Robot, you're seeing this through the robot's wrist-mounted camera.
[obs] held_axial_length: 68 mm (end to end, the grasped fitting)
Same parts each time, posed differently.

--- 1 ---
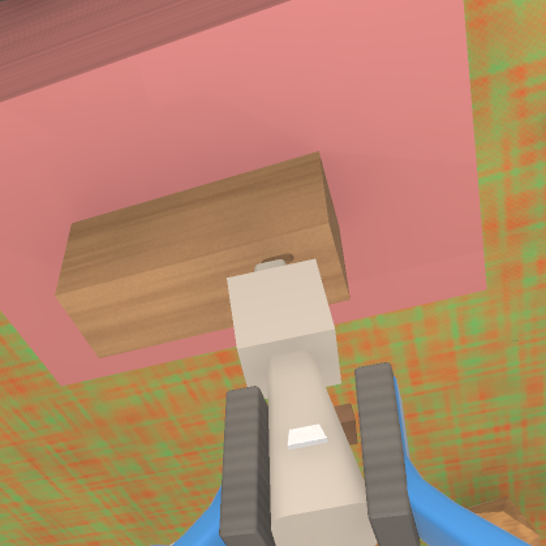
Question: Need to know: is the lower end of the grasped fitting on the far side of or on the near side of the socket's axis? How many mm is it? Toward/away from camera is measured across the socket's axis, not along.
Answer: 0.4 mm to the near side
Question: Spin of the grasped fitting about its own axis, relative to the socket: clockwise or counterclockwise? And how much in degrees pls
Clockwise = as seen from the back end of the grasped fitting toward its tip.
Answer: 8 degrees clockwise
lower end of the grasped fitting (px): x=269, y=265
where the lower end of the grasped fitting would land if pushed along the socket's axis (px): x=269, y=260

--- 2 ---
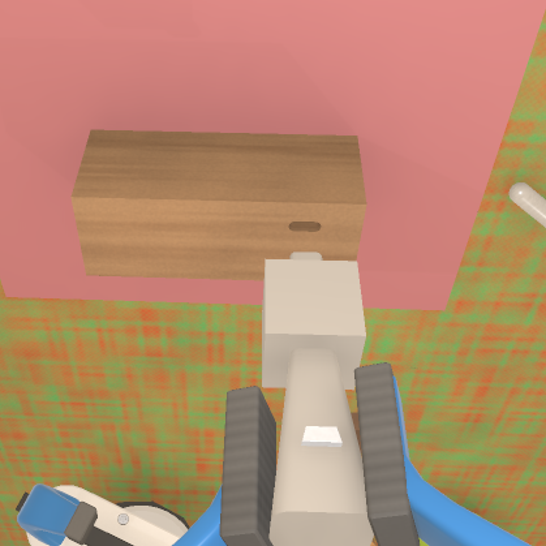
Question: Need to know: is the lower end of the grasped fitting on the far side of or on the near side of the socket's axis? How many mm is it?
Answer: 0.1 mm to the near side
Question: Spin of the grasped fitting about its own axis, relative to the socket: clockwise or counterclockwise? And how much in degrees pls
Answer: 0 degrees
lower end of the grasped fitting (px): x=305, y=256
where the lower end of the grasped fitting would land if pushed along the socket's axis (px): x=304, y=226

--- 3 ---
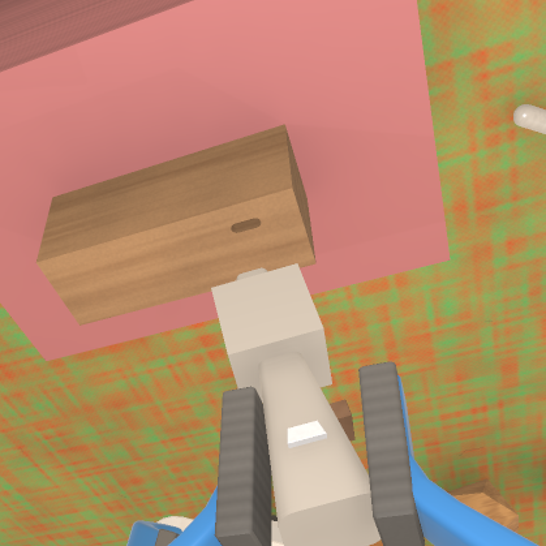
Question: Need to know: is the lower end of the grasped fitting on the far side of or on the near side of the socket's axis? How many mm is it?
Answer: 1.4 mm to the far side
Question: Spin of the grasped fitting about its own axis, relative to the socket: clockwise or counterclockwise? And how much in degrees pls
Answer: 7 degrees clockwise
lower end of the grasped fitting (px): x=251, y=275
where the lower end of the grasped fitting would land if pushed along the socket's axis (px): x=249, y=230

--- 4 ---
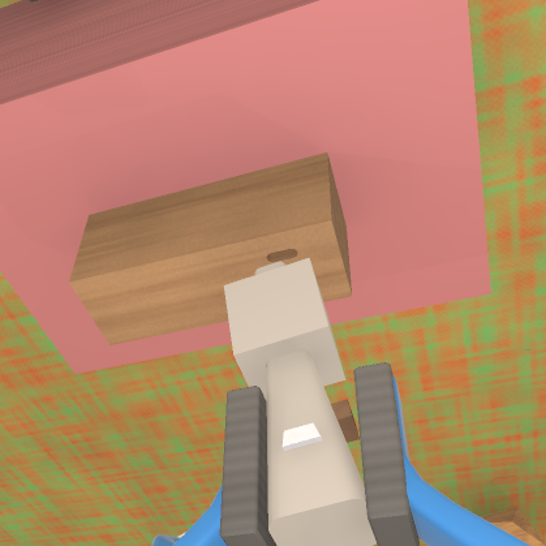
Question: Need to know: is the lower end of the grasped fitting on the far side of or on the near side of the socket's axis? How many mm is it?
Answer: 2.8 mm to the near side
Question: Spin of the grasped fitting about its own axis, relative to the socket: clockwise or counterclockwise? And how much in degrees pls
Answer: 0 degrees
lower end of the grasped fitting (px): x=270, y=268
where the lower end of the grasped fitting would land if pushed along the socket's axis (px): x=270, y=245

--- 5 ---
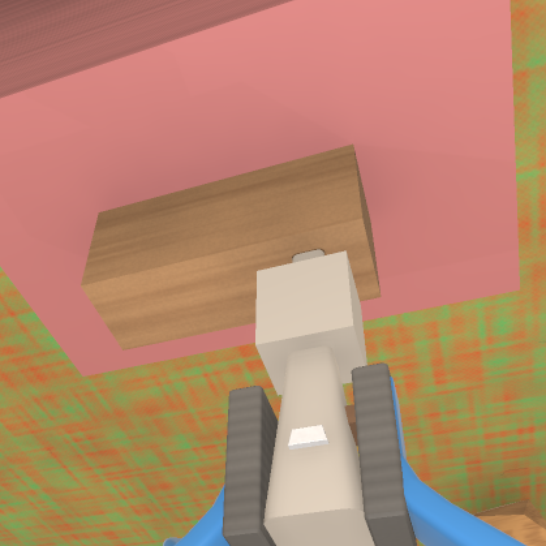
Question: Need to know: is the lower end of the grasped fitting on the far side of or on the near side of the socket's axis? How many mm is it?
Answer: 0.0 mm
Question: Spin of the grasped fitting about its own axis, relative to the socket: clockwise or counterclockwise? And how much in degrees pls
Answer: 0 degrees
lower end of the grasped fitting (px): x=308, y=256
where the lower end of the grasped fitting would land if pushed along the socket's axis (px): x=308, y=255

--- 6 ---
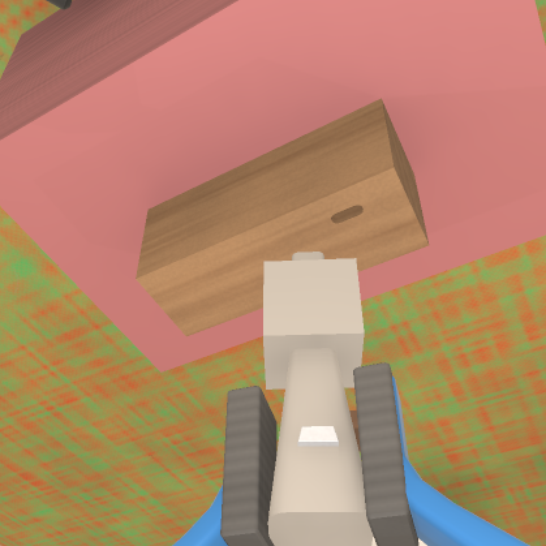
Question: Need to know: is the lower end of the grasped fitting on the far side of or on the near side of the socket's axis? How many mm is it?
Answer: 3.5 mm to the far side
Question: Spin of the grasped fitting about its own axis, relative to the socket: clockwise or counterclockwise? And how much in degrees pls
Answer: 25 degrees clockwise
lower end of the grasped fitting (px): x=307, y=256
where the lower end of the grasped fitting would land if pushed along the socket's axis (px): x=306, y=231

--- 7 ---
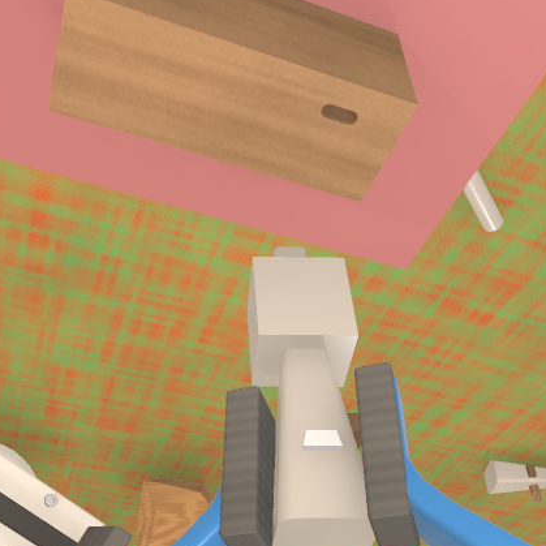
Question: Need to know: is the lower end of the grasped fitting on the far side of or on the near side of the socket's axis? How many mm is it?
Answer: 27.8 mm to the far side
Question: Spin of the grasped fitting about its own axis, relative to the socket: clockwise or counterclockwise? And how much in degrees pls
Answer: 16 degrees counterclockwise
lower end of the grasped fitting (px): x=289, y=251
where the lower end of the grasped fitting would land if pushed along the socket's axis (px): x=288, y=235

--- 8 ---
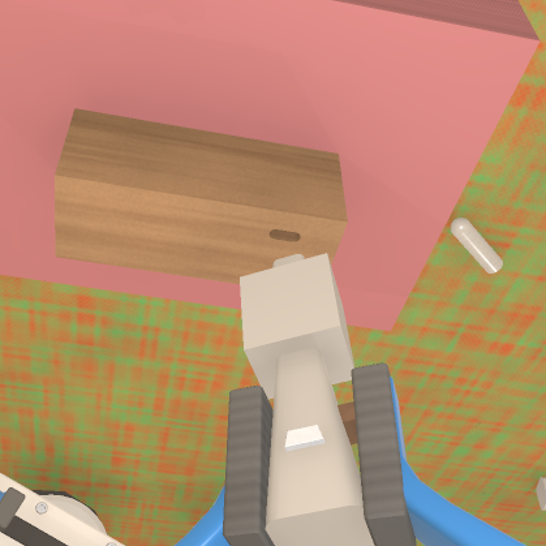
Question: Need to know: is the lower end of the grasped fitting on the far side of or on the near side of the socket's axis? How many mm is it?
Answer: 1.6 mm to the near side
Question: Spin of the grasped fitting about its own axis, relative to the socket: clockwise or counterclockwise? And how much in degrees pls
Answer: 29 degrees counterclockwise
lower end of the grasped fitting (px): x=288, y=260
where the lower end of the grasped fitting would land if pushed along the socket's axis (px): x=287, y=230
